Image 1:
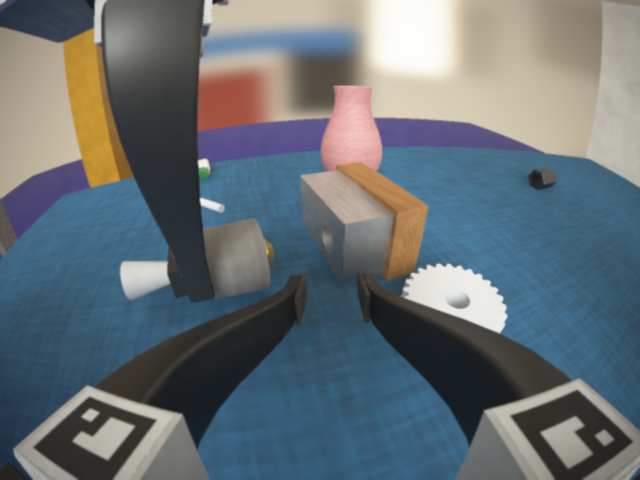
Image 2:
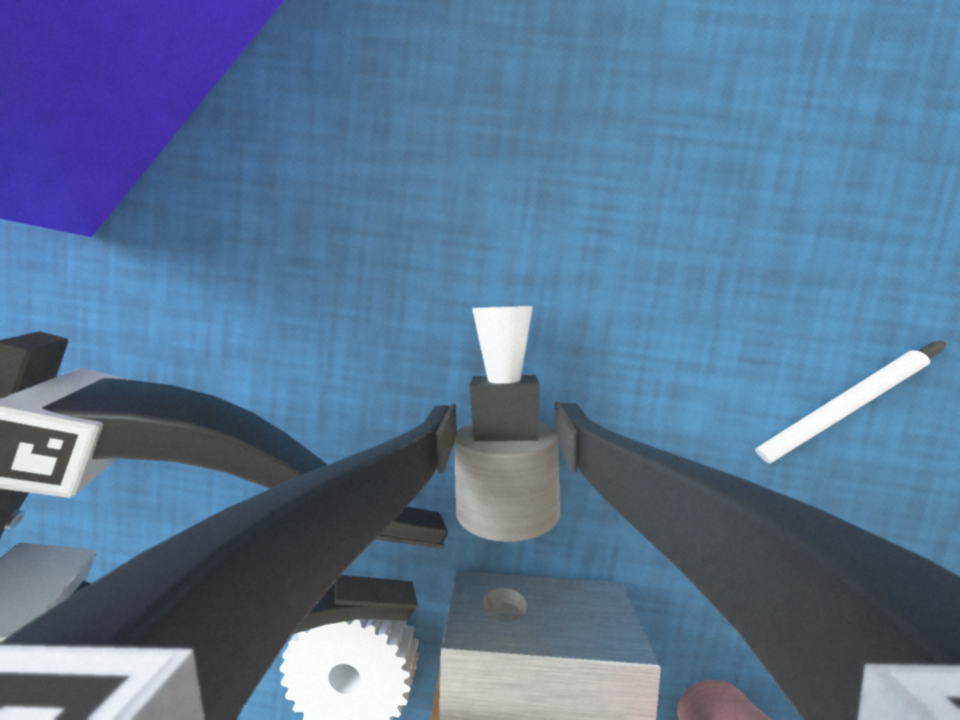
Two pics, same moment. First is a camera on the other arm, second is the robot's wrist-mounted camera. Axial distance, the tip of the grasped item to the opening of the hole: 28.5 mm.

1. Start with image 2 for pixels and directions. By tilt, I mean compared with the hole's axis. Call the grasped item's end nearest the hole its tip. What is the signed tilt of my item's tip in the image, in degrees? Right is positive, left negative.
4°
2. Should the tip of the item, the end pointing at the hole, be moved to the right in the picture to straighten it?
No
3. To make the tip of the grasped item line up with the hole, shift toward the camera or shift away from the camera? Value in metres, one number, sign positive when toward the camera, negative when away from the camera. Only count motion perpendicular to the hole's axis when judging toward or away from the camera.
0.0001
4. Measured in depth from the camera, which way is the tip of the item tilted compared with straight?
Away from the camera
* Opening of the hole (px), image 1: (327, 239)
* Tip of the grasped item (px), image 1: (272, 251)
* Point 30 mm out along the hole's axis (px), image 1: (269, 251)
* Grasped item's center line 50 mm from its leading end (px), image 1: (170, 272)
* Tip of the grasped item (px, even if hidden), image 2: (507, 524)
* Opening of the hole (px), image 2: (504, 603)
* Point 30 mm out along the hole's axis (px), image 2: (508, 520)
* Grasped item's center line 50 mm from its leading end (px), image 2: (504, 377)
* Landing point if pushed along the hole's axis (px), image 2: (504, 603)
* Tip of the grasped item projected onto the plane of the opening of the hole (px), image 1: (327, 239)
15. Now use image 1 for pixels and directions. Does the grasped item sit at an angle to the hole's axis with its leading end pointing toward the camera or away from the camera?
Away
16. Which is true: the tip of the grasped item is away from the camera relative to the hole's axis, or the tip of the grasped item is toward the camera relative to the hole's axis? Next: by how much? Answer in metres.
0.0000 m
